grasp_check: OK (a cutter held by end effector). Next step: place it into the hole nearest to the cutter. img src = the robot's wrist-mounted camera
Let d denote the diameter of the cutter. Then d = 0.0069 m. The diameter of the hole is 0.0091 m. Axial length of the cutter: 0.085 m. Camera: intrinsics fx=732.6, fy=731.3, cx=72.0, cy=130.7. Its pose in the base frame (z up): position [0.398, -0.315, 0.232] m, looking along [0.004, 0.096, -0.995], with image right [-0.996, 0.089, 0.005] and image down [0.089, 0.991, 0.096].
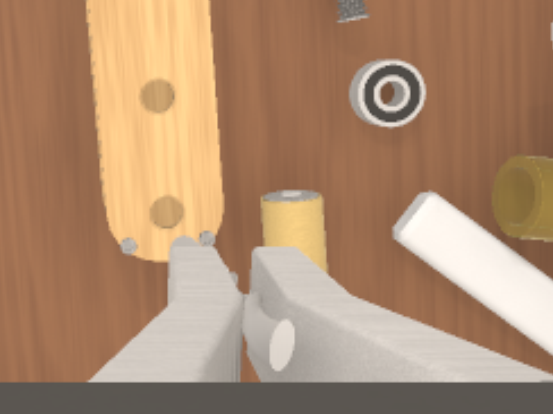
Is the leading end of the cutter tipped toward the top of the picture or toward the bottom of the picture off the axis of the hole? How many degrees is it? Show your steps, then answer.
Leading end at (183, 249)
50 mm back along its center line: (226, 290)
If it were straight, that would be at (227, 321)
The difference has a component of 29.8 px toward the top of the picture
At about 5.43 px/mm, that's 29.8 / 5.43 = 5.5 mm
Its rear end leans asin(5.5 / 50) = 6° that way, so its leading end points toward the bottom of the picture
So: down, 6°

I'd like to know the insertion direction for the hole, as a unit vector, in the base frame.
[0.00, 0.00, -1.00]

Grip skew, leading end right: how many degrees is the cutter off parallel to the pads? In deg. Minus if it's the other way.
1

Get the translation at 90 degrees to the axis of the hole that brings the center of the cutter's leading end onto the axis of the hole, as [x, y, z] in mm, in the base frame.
[-0.2, -2.6, 0.0]

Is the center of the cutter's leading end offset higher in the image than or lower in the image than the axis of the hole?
lower

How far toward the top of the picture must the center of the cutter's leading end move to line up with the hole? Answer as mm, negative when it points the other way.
2.6

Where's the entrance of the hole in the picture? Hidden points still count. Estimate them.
(167, 213)

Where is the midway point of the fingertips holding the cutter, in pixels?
(231, 302)

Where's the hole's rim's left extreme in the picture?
(151, 213)

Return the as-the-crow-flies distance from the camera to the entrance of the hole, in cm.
21.3 cm

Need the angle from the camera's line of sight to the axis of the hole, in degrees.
14°

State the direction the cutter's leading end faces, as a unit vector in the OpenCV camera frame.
[0.00, 0.01, 1.00]

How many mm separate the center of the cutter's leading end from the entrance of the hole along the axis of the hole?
Unclear from nearly end-on: roughly 18 to 41 mm. A side view would settle it.

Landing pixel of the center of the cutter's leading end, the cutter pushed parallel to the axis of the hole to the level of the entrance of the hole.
(167, 222)
